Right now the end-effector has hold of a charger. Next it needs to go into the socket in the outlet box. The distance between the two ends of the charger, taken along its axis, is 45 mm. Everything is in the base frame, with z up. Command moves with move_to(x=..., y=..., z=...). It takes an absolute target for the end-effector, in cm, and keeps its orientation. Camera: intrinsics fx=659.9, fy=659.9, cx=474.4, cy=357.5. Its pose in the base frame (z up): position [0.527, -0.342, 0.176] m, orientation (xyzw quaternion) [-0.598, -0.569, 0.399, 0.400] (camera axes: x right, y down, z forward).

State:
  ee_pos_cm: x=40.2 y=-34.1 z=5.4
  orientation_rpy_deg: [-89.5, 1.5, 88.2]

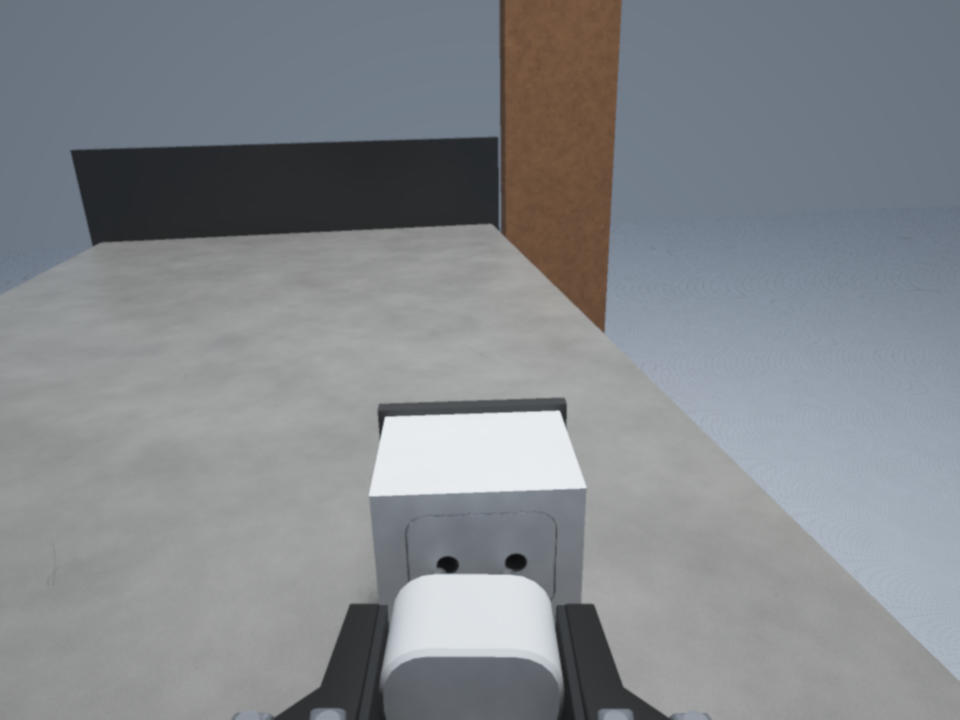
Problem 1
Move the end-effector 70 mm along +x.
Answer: move_to(x=47.2, y=-34.1, z=5.4)

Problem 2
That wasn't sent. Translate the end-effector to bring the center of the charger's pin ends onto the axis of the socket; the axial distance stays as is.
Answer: move_to(x=40.2, y=-33.9, z=5.7)
